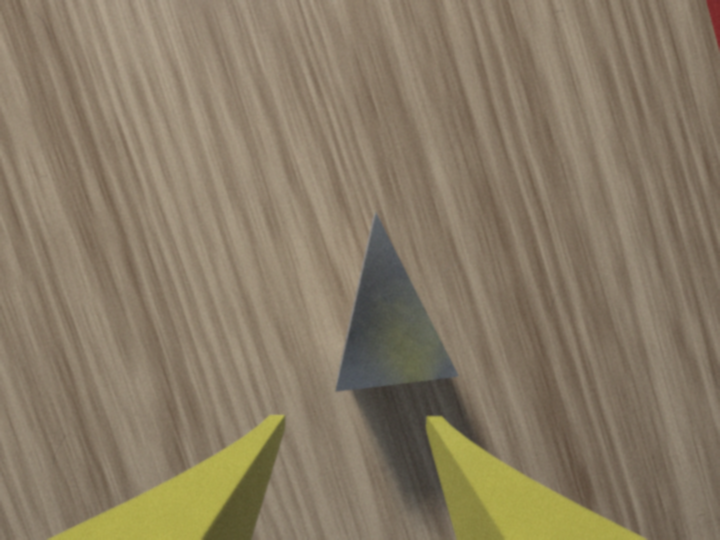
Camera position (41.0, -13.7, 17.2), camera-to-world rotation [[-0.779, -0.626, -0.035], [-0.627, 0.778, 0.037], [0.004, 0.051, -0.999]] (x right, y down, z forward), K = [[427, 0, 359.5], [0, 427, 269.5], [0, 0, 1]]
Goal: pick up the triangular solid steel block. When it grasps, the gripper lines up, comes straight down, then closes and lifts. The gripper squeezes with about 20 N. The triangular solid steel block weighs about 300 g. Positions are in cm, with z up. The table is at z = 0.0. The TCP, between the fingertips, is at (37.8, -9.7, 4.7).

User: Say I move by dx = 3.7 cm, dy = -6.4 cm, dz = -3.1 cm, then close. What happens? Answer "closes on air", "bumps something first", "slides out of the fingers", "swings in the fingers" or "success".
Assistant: closes on air
